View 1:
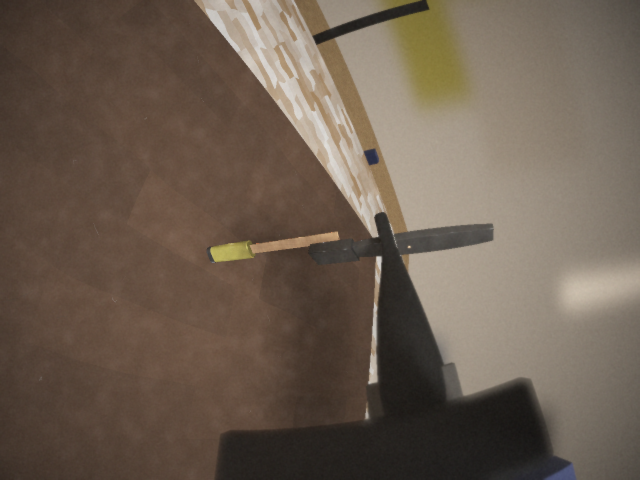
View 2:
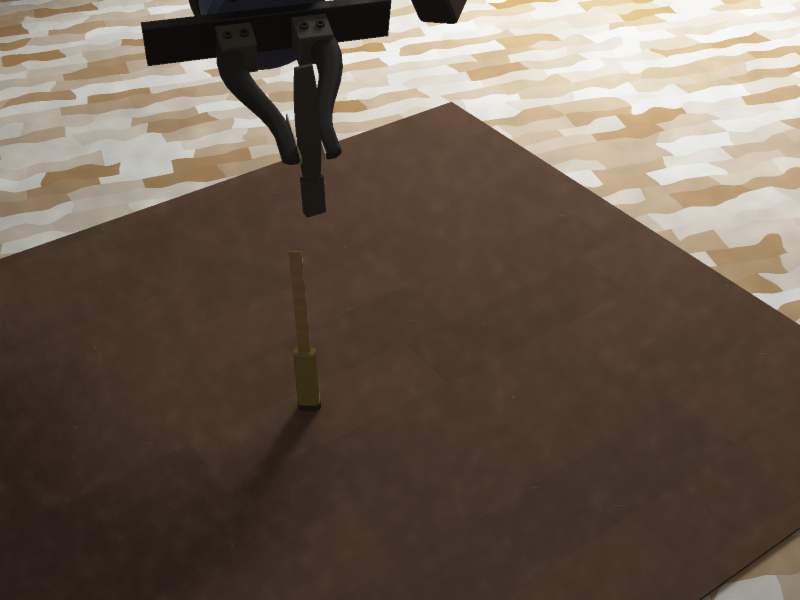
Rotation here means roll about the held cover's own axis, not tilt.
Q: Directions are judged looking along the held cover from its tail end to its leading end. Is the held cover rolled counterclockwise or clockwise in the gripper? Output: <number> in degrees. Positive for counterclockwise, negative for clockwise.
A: 11

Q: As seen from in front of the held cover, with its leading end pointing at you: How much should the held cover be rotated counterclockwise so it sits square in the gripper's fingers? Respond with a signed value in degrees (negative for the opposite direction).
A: 11

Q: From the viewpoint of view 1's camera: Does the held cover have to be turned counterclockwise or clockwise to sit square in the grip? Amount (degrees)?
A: Clockwise, 11°
